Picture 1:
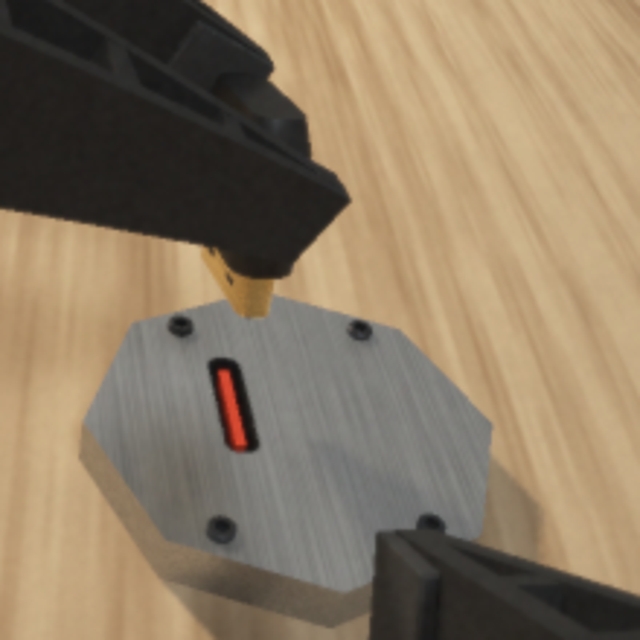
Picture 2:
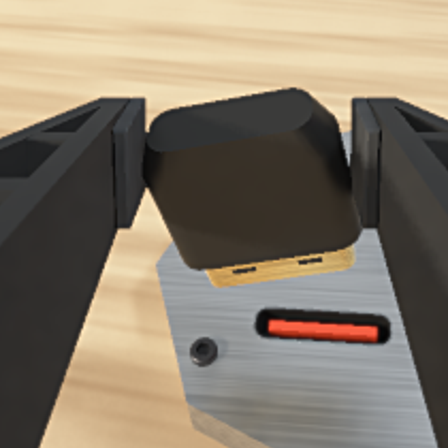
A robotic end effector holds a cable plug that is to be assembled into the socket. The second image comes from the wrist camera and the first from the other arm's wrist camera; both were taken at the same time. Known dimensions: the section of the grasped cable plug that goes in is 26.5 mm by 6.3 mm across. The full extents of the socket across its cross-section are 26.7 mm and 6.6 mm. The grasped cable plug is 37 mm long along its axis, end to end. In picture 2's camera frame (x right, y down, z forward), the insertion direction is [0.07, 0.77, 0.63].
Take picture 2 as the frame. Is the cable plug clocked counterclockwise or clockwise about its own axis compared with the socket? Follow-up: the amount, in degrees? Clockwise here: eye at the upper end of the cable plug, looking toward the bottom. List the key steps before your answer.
Across its bottom, its midline runs from x=210, y=275 to x=355, y=254
Matched to the socket, that would run from x=211, y=268 to x=355, y=260
So it's rolled about 6° counterclockwise
=> counterclockwise, 6°
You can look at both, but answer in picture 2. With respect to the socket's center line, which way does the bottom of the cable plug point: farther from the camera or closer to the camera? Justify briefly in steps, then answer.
If it were straight, the cable plug would be seen about 35° from end-on
It's seen about 38° from end-on
Its upper end leans 38 - 35 = 3° farther from the camera, so its bottom points closer to the camera
=> closer
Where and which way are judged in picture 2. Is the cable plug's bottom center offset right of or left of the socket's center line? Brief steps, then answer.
Bottom at x=282, y=264, socket at x=322, y=326
Gap along the axis ≈ 23.6 mm
Pushed straight in, it lands at x=288, y=335
Its miss has a component of 34.8 px left
Scale that way ≈ 5.08 px/mm
Offset = 34.8 / 5.08 = 6.9 mm
=> left
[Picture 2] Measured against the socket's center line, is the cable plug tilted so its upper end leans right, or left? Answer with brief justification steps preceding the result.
Bottom at x=282, y=264
30 mm back along its center line: x=239, y=149
If it were straight, that would be at x=272, y=150
The difference has a component of 32.9 px left
At about 6.42 px/mm, that's 32.9 / 6.42 = 5.1 mm
Its upper end leans asin(5.1 / 30) = 10° that way, so its bottom points right
=> left
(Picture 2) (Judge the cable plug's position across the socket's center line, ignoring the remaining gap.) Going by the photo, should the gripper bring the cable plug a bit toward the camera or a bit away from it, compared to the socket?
A bit away from the camera, 1.7 mm.
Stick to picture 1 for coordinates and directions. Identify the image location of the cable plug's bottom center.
x=233, y=284
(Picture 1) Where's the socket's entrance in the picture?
x=232, y=403
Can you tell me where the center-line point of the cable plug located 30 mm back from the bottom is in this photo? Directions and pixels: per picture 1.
x=255, y=130
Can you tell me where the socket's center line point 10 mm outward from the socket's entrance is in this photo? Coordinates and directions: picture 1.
x=241, y=364
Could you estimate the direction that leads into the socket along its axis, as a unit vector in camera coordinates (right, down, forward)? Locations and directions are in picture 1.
[-0.06, 0.71, 0.70]
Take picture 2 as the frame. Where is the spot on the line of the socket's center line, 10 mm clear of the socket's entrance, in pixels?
x=321, y=297
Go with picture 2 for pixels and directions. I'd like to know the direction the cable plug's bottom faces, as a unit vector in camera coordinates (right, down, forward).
[0.24, 0.77, 0.59]
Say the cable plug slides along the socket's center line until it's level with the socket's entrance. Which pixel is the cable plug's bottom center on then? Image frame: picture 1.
x=215, y=380
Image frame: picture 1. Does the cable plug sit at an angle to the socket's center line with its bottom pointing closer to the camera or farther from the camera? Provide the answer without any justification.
closer
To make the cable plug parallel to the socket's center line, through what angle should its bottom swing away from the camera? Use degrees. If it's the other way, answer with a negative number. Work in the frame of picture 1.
10
